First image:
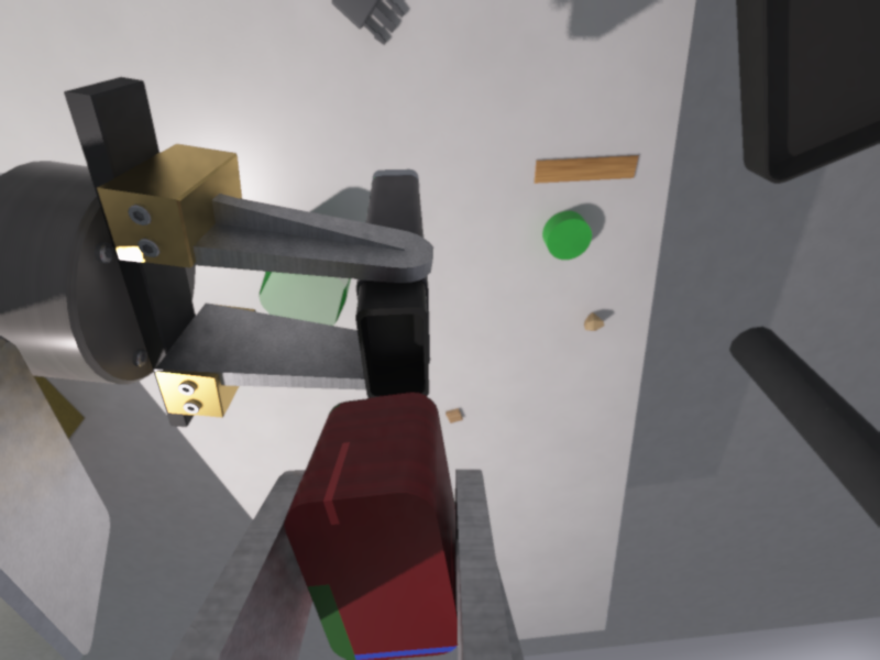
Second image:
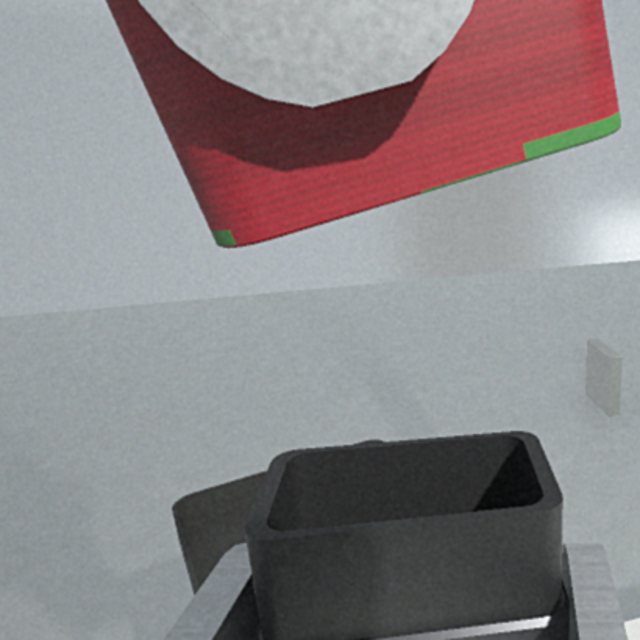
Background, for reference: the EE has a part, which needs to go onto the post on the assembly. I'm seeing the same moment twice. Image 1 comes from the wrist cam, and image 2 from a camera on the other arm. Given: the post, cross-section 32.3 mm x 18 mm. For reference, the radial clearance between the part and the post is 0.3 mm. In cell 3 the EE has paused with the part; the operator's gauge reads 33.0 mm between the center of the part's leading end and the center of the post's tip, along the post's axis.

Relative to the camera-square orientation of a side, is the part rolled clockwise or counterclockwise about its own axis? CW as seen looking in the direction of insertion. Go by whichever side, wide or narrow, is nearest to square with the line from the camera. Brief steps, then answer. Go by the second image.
Across its leading end, its midline runs from (226, 231) to (589, 122)
Square to the camera, that would run from (230, 226) to (597, 123)
So it's rolled about 7° counterclockwise
=> counterclockwise

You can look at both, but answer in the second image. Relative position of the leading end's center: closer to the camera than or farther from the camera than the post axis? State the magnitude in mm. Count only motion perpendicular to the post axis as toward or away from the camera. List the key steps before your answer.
The second image: leading end at (417, 173), post at (409, 477)
The first image: leading end at (395, 469), post at (395, 358)
Let g be the gap along the axis, d the offset away from the second image's camera, and s the offset to the right in the second image
s ≈ 2.9 mm
In the second image it looks 28.5 mm out along the axis: 0.86 g + 0.51 d - 0.01 s = 28.5
In the first image it looks 0.5 mm across the axis (right is positive): 1.0 d + 0.09 s = 0.5
Solving: g = 33.0 mm, d = 0.2 mm
=> farther, 0.2 mm

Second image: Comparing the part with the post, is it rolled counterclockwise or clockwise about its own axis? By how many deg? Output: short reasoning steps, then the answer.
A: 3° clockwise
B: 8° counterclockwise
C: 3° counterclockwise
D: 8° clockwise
Across its leading end, its midline runs from (226, 231) to (589, 122)
Matched to the post, that would run from (231, 225) to (597, 124)
So it's rolled about 8° counterclockwise
=> B

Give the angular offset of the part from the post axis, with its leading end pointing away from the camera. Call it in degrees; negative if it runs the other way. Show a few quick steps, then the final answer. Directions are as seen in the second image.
If it were straight, the part would be seen about 86° from end-on
It's seen about 82° from end-on
Its tail end leans 86 - 82 = 4° closer to the camera, so its leading end points farther from the camera
=> +4

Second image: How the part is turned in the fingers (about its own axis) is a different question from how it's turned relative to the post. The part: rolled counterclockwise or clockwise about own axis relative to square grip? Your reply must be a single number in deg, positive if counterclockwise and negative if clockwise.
+8

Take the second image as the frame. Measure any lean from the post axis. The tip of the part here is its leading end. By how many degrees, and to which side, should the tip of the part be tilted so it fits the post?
14° to the left

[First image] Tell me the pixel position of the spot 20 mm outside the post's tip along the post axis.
(394, 414)

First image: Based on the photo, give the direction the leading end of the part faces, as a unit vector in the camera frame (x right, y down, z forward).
[0.01, -0.40, 0.92]

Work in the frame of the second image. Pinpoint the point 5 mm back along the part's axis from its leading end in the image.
(401, 121)

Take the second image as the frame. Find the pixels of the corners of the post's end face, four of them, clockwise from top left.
(274, 451), (534, 429), (568, 508), (238, 542)

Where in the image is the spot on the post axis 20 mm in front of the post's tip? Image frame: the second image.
(397, 305)

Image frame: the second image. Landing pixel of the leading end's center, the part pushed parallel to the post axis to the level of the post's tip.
(434, 473)

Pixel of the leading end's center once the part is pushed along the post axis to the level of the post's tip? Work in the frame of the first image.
(396, 365)
